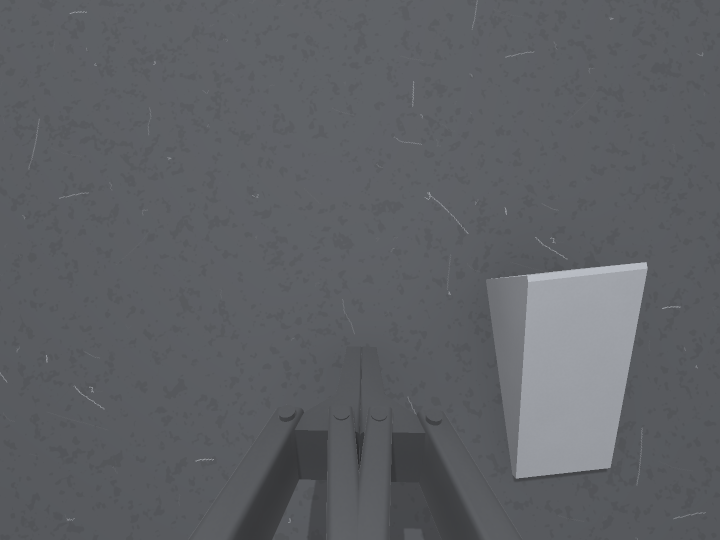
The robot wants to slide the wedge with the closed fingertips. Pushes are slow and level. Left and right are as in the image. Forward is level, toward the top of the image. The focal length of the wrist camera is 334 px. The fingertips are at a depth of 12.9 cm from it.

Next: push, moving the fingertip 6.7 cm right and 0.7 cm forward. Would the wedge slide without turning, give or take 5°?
Yes

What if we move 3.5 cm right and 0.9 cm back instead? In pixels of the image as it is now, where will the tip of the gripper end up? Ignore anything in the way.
[452, 391]

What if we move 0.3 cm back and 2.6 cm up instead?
[360, 397]

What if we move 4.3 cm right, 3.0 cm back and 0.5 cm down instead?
[469, 442]
